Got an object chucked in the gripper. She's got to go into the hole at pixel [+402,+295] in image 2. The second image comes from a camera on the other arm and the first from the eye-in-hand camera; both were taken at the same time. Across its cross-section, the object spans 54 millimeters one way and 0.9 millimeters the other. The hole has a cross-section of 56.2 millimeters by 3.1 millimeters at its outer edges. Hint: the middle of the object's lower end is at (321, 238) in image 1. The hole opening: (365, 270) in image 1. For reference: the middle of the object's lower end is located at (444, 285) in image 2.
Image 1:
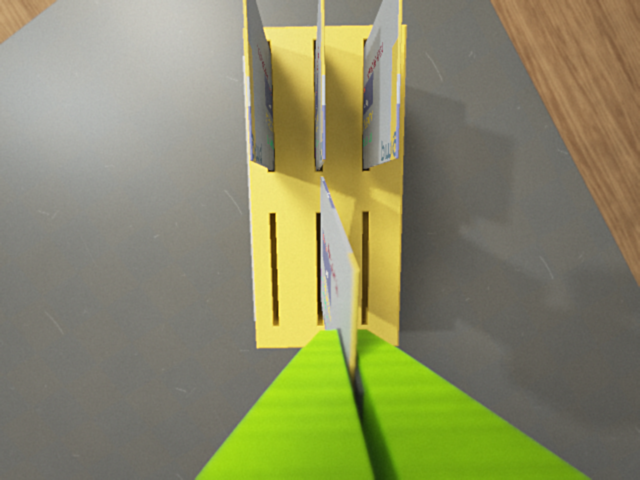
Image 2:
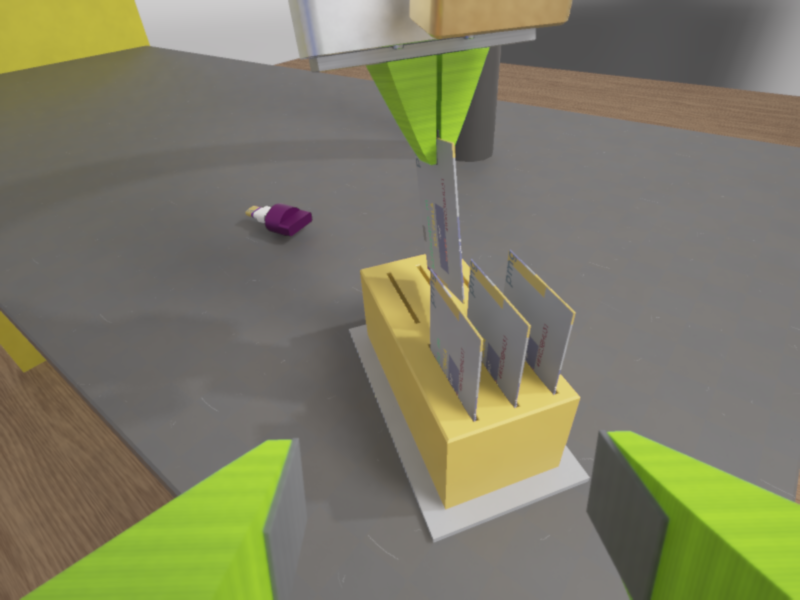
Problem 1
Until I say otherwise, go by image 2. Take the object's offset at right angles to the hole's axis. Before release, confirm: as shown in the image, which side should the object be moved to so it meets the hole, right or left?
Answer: Left
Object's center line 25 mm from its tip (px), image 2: (441, 246)
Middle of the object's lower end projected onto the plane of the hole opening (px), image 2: (444, 303)
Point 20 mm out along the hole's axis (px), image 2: (400, 270)
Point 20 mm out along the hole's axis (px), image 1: (373, 282)

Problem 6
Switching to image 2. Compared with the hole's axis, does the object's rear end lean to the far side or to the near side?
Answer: Far side
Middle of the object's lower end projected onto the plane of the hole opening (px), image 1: (320, 234)

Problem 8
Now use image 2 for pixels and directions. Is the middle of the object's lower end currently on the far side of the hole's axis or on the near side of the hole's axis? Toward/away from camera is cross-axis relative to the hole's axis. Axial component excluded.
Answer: Near side
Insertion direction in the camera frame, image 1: [0.00, -0.15, 0.99]

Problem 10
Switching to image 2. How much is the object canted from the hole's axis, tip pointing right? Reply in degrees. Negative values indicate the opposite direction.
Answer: 4.9

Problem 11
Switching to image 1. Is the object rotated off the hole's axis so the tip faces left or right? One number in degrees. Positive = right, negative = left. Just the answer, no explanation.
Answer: -1.1

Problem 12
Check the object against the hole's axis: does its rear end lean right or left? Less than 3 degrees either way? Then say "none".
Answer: none
